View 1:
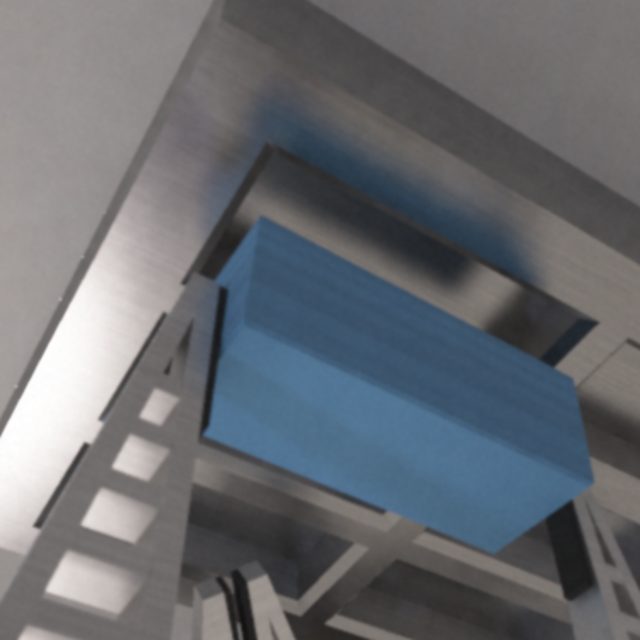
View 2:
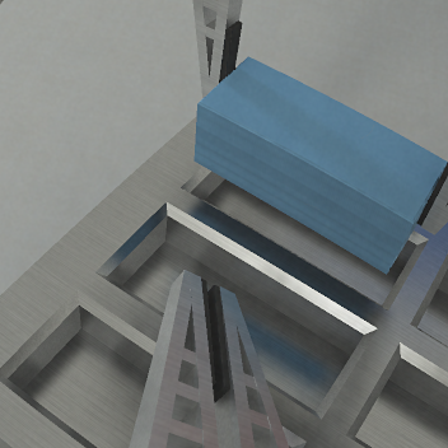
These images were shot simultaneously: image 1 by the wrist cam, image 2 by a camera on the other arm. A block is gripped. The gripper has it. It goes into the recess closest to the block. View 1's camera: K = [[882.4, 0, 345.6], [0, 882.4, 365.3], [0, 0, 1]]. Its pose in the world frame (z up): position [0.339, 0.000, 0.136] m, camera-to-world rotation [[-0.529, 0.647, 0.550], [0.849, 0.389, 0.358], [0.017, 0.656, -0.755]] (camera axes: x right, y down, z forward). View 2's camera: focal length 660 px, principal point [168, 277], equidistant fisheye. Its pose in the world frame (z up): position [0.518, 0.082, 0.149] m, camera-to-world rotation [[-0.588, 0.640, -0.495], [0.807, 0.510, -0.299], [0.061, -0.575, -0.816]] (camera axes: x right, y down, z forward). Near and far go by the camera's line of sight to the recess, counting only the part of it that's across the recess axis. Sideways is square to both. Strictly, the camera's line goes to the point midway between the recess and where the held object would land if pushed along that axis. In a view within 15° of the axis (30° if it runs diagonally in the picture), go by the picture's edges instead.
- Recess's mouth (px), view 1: [395, 303]
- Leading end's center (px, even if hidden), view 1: [386, 345]
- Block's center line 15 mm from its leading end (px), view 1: [386, 421]
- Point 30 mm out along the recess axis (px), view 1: [408, 441]
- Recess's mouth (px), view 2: [307, 213]
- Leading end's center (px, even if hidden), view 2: [309, 188]
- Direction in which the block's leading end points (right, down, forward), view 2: [-0.01, 0.51, 0.86]
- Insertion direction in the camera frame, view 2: [-0.06, 0.58, 0.82]
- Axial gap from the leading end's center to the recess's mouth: 9.6 mm
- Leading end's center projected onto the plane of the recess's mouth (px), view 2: [301, 213]
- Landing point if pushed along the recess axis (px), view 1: [383, 306]
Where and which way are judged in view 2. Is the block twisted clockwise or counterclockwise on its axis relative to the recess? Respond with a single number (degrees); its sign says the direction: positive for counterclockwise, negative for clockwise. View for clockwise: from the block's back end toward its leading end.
-1
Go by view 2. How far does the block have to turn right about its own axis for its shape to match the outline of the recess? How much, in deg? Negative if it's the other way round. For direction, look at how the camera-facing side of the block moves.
1
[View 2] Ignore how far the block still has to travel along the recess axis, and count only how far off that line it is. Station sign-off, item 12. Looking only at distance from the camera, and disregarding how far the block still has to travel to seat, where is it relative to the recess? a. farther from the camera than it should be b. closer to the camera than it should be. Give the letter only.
b
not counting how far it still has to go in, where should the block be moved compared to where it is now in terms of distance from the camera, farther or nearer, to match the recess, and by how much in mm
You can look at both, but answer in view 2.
farther, 1.0 mm
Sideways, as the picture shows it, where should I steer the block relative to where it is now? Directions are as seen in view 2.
Further right
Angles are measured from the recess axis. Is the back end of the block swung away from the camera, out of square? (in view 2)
No
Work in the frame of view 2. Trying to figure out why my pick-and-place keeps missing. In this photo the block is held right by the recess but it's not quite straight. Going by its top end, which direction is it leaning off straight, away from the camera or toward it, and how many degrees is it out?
Toward the camera, 5°
